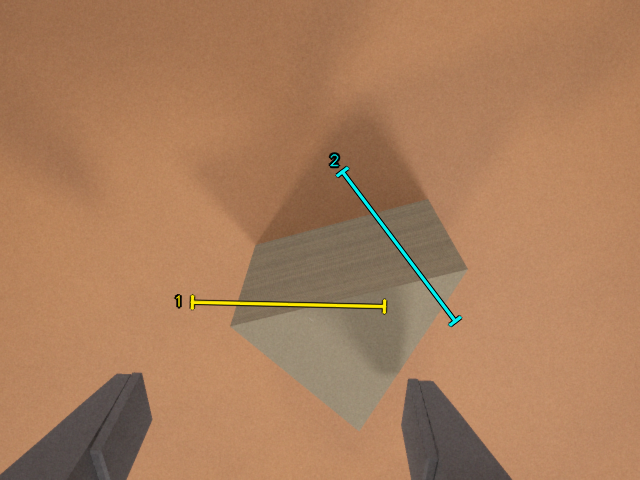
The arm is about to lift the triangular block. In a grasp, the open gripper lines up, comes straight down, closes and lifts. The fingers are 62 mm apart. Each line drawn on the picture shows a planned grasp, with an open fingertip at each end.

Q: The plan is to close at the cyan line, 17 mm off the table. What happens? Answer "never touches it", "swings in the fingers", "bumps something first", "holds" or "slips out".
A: holds
